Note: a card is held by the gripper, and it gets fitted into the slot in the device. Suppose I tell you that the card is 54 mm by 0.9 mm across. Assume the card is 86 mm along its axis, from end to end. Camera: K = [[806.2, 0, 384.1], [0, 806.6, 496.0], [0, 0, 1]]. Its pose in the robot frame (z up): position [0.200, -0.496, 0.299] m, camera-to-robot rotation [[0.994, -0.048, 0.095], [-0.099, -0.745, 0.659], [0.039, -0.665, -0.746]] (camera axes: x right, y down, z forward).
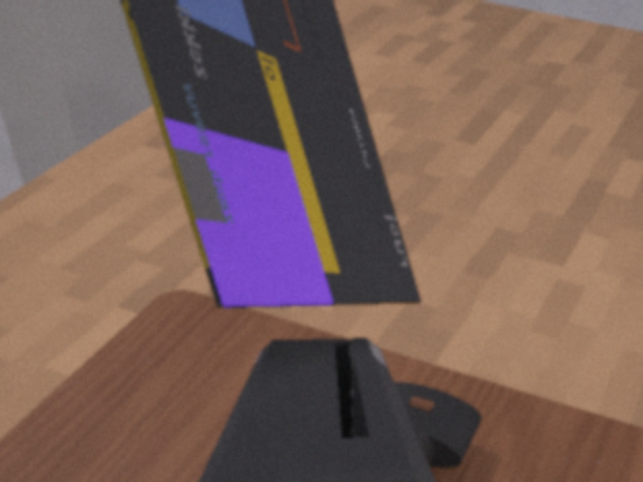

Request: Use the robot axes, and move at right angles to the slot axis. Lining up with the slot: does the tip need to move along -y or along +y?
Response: -y
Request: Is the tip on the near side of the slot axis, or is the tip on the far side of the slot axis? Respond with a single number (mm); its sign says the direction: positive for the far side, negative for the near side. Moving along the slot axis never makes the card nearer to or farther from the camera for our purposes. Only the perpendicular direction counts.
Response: 18.5
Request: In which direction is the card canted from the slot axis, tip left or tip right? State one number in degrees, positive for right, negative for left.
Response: 15
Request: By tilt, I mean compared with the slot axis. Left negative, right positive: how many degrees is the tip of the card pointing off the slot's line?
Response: 15°
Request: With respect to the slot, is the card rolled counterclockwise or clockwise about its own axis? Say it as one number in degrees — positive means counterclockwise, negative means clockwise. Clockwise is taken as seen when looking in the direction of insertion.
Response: -29
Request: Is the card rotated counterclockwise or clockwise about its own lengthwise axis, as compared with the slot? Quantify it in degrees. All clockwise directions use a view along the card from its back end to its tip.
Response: 29° clockwise
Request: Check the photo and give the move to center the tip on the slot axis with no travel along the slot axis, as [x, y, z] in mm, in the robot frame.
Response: [-0.5, -16.2, 9.0]
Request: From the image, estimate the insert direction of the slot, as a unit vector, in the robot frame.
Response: [0.00, -0.49, -0.87]
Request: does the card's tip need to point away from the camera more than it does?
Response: yes
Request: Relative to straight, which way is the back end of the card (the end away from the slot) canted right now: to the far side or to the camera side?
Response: Far side
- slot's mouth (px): (347, 377)
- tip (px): (341, 304)
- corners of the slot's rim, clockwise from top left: (334, 343), (350, 342), (369, 437), (341, 438)
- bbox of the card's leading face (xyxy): [225, 302, 418, 308]
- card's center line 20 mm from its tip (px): (297, 160)
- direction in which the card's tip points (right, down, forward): [0.29, 0.95, 0.09]
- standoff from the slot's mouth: 6.5 mm
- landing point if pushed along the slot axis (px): (342, 352)
